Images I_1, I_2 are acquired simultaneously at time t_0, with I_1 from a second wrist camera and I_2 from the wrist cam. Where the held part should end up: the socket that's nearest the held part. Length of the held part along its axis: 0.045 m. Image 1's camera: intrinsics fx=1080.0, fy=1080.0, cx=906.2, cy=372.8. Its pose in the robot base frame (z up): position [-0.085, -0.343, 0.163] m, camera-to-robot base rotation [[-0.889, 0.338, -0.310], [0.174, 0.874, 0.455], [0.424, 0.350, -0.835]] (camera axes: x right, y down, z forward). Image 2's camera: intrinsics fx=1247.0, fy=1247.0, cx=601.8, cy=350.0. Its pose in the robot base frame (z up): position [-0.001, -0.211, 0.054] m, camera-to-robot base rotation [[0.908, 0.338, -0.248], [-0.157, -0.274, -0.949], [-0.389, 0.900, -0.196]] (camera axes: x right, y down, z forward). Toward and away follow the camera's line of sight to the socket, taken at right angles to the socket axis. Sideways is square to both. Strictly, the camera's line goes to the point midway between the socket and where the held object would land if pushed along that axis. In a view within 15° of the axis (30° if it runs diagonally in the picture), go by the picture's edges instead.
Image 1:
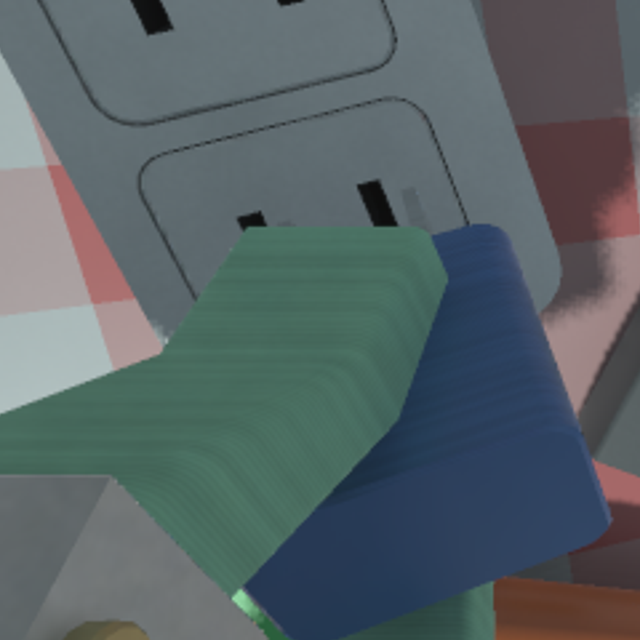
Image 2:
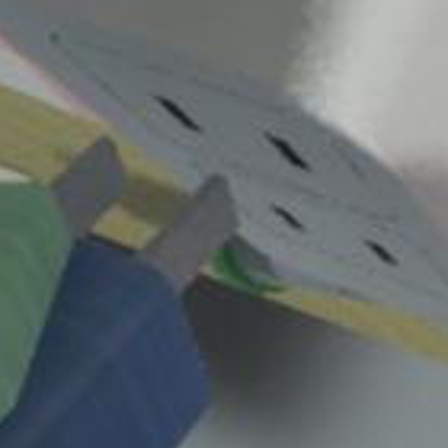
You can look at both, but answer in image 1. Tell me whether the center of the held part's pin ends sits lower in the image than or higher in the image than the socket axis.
Higher

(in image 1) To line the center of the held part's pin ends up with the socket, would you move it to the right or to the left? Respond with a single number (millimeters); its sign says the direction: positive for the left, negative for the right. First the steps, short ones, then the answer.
Tip at (356, 224), socket at (322, 228)
Gap along the axis ≈ 6.0 mm
Pushed straight in, it lands at (356, 212)
Its miss has a component of 37.3 px to the right
Scale that way ≈ 9.72 px/mm
Offset = 37.3 / 9.72 = 3.8 mm
Answer: 3.8

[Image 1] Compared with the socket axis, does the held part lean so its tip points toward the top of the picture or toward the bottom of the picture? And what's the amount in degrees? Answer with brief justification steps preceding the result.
Tip at (356, 224)
30 mm back along its center line: (404, 420)
If it were straight, that would be at (356, 304)
The difference has a component of 132.3 px toward the bottom of the picture
At about 10.35 px/mm, that's 132.3 / 10.35 = 12.8 mm
Its tail end leans asin(12.8 / 30) = 25° that way, so its tip points toward the top of the picture
Answer: 25 degrees up

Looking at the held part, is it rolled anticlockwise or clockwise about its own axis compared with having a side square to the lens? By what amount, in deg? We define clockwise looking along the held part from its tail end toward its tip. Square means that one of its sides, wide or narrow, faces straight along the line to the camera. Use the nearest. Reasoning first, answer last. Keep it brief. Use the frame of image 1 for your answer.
Across its tip, its midline runs from (288, 242) to (423, 206)
Square to the camera, that would run from (284, 234) to (425, 214)
So it's rolled about 10° anticlockwise
Answer: 10 degrees anticlockwise

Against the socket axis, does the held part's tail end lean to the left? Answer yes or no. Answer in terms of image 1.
No

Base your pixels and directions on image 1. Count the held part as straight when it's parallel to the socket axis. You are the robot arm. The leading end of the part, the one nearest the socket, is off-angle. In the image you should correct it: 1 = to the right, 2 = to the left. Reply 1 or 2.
1
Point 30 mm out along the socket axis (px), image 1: (313, 306)
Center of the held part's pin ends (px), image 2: (173, 178)
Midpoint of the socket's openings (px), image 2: (232, 133)
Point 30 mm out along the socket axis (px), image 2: (85, 418)
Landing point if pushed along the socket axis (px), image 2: (201, 124)
